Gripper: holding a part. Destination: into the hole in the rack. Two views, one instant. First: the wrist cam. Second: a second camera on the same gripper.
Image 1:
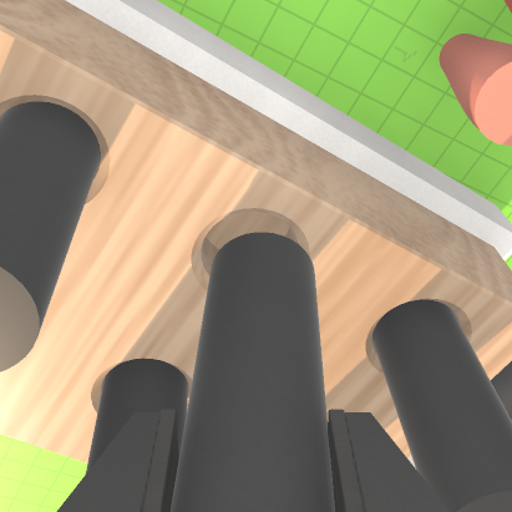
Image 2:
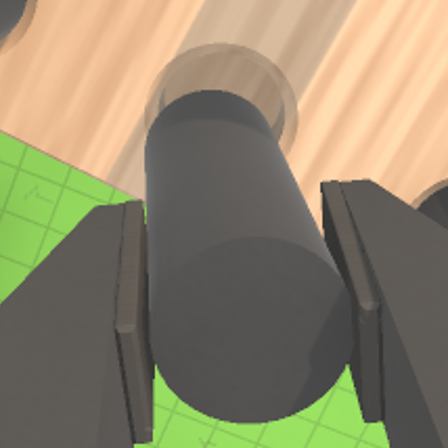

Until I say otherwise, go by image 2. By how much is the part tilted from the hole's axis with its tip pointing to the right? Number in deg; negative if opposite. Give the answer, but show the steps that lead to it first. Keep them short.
Tip at (209, 153)
50 mm back along its center line: (244, 298)
If it were straight, that would be at (192, 301)
The difference has a component of 51.6 px to the right
At about 9.69 px/mm, that's 51.6 / 9.69 = 5.3 mm
Its tail end leans asin(5.3 / 50) = 6° that way, so its tip points to the left
So: -6

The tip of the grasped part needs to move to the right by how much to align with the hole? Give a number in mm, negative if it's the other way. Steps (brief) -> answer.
Tip at (209, 153), hole at (220, 118)
Gap along the axis ≈ 9.1 mm
Pushed straight in, it lands at (212, 136)
Its miss has a component of 7.0 px to the left
Scale that way ≈ 6.27 px/mm
Offset = 7.0 / 6.27 = 1.1 mm
So: +1.1

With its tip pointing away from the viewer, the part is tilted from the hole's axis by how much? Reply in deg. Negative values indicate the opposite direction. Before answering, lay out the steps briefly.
If it were straight, the part would be seen about 18° from end-on
It's seen about 18° from end-on
Its tail end leans 18 - 18 = 0°
So: 0

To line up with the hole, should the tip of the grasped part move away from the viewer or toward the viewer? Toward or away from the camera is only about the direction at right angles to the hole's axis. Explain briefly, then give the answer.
Image 2: tip at (209, 153), hole at (220, 118)
Image 1: tip at (262, 275), hole at (250, 258)
Let g be the gap along the axis, d the offset away from image 2's camera, and s the offset to the right in image 2
s ≈ -1.1 mm
In image 2 it looks 5.4 mm out along the axis: 0.27 g + 0.96 d + 0.01 s = 5.4
In image 1 it looks 3.4 mm out along the axis: 0.6 g - 0.77 d - 0.22 s = 3.4
Solving: g = 9.2 mm, d = 3.1 mm
So: Toward
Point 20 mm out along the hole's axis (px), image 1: (258, 327)
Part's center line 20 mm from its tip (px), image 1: (259, 353)
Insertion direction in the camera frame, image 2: [0.07, -0.28, 0.96]
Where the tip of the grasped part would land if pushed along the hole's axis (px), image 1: (258, 247)
